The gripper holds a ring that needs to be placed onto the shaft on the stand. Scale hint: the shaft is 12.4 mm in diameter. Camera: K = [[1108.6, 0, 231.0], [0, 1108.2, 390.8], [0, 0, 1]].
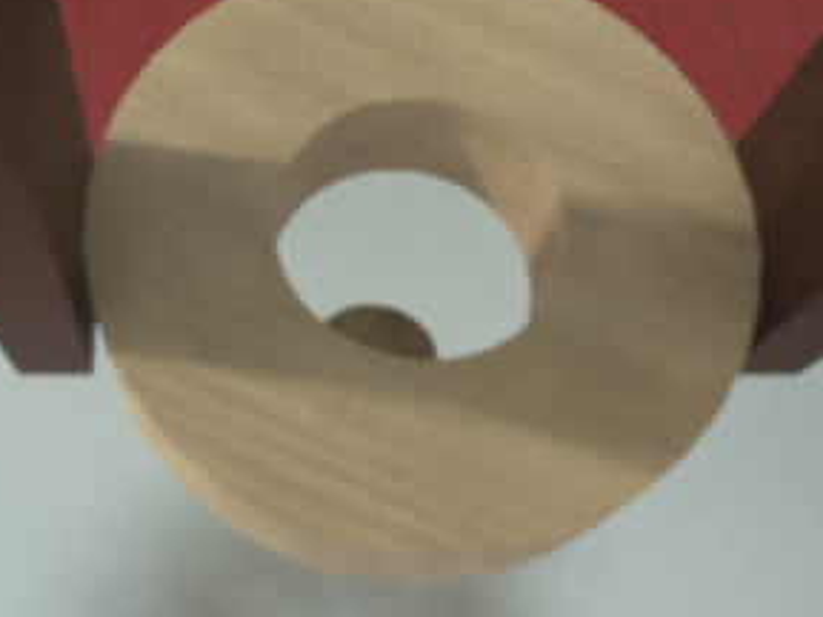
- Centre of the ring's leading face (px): (399, 284)
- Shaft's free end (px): (373, 358)
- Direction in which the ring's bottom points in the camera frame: [0.00, 0.33, 0.94]
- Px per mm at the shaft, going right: 10.6
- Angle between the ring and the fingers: 0°

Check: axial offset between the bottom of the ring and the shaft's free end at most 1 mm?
No
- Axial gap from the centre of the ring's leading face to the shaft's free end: 12.7 mm
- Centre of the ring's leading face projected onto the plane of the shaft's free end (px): (382, 360)

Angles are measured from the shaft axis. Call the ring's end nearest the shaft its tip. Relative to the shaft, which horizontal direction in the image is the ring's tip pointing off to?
Left

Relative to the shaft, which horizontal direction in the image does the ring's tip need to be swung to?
Right

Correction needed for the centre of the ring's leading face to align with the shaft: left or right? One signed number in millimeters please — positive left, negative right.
0.9

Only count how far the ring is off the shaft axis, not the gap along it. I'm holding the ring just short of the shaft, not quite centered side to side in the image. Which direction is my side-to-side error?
Rightward.

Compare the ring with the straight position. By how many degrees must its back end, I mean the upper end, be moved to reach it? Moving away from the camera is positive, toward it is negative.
+9°

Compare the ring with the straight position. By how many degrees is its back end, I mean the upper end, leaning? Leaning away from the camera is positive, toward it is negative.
-9°
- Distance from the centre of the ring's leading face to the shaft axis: 0.9 mm
